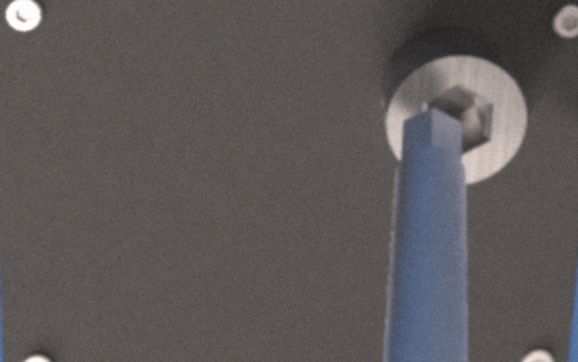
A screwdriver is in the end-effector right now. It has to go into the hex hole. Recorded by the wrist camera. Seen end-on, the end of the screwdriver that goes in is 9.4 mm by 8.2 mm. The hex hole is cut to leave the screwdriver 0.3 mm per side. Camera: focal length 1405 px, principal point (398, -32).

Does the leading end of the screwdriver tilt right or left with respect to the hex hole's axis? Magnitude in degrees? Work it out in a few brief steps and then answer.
Leading end at (431, 133)
30 mm back along its center line: (428, 270)
If it were straight, that would be at (460, 239)
The difference has a component of 39.7 px left
At about 8.26 px/mm, that's 39.7 / 8.26 = 4.8 mm
Its back end leans asin(4.8 / 30) = 9° that way, so its leading end points right
So: Right, 9°
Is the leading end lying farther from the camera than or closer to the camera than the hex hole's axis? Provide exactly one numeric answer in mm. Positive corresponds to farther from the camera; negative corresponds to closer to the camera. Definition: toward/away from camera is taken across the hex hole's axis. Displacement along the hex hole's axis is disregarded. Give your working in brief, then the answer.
Leading end at (431, 133), hex hole at (456, 121)
Gap along the axis ≈ 7.6 mm
Pushed straight in, it lands at (425, 111)
Its miss has a component of 18.7 px closer to the camera
Scale that way ≈ 6.23 px/mm
Offset = 18.7 / 6.23 = 3.0 mm
So: -3.0
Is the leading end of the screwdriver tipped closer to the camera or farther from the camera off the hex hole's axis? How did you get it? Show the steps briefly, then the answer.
Leading end at (431, 133)
30 mm back along its center line: (428, 270)
If it were straight, that would be at (460, 239)
The difference has a component of 23.3 px farther from the camera
At about 7.26 px/mm, that's 23.3 / 7.26 = 3.2 mm
Its back end leans asin(3.2 / 30) = 6° that way, so its leading end points closer to the camera
So: Closer
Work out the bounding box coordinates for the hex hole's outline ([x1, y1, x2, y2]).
[426, 91, 487, 151]
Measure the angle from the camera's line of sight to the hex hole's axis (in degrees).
26°
